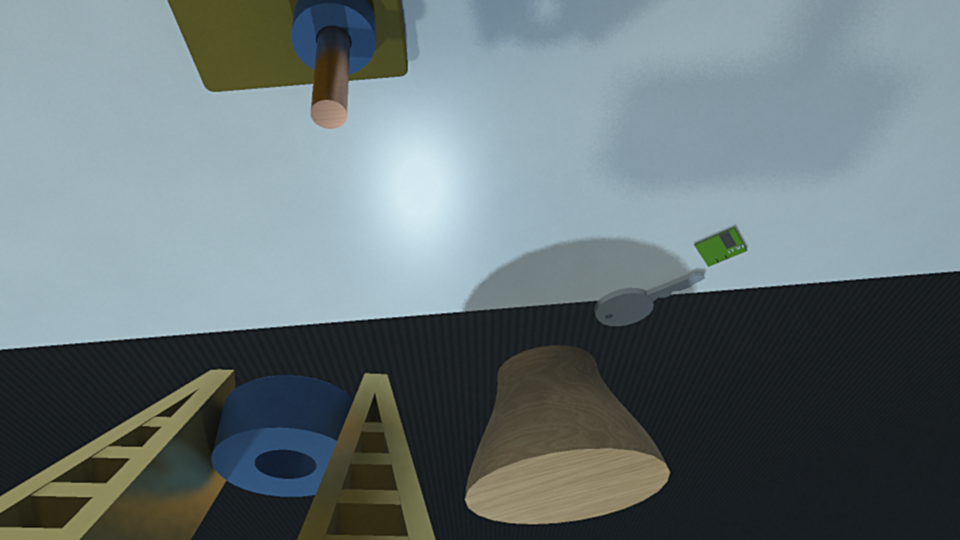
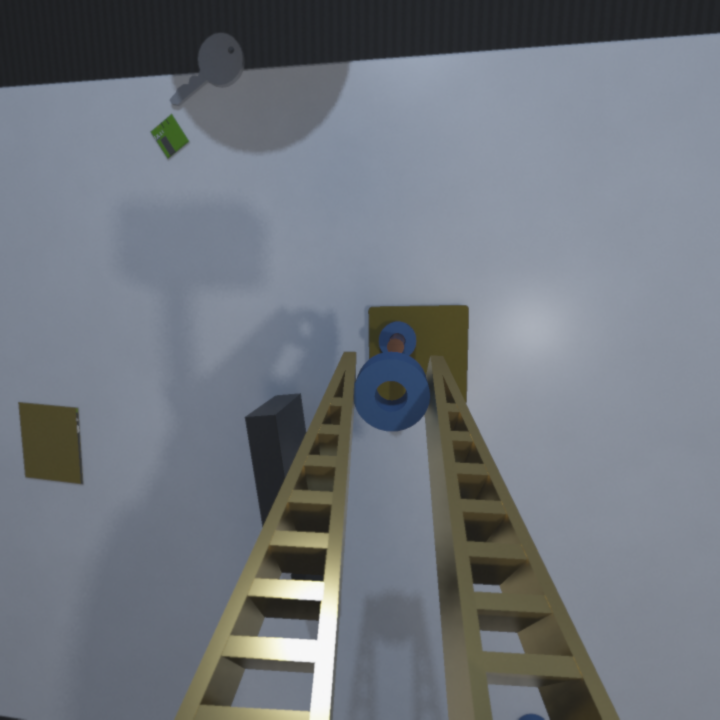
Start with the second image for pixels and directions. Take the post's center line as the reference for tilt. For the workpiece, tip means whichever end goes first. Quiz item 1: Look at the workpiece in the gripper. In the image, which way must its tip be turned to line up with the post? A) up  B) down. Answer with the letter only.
B
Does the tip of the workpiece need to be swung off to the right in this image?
Yes.
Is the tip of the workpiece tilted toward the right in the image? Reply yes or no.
no
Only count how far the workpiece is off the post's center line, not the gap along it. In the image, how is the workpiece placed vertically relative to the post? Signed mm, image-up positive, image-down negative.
-3 mm
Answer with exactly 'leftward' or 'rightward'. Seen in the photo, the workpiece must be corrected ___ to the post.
leftward
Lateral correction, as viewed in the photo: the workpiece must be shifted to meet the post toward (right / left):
Left
